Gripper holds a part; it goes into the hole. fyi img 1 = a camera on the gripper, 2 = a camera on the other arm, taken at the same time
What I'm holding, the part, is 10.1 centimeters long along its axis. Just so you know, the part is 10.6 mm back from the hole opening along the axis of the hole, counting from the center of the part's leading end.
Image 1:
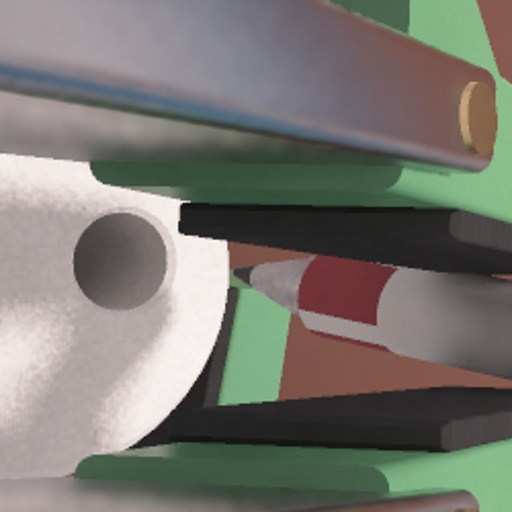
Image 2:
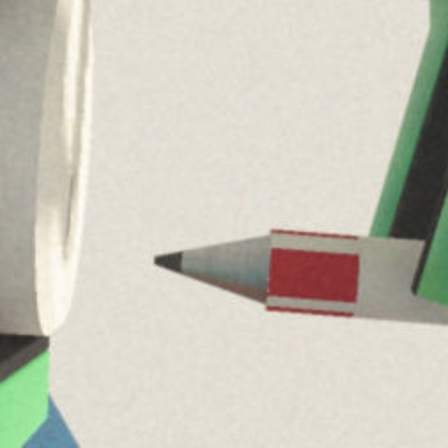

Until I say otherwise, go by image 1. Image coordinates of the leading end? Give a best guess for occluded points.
(237, 272)

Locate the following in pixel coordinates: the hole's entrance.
(126, 262)

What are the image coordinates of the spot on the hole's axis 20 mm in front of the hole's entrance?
(259, 275)

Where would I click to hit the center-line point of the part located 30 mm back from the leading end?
(449, 316)

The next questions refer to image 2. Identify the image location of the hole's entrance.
(72, 211)

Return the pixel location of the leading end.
(154, 260)

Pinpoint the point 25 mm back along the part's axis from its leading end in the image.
(353, 276)

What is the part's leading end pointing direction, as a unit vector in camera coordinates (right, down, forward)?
[-1.00, -0.08, 0.04]

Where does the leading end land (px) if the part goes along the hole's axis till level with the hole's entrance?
(69, 255)

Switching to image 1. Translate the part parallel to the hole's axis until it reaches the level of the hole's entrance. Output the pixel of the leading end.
(170, 265)

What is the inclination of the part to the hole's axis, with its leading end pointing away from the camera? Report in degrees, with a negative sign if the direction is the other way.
-1

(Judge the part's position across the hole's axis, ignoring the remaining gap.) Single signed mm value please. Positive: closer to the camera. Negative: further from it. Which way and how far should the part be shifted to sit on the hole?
5.5

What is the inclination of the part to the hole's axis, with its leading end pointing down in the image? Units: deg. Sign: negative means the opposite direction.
-5

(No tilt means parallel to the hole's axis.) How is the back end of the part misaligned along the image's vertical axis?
Tilted down
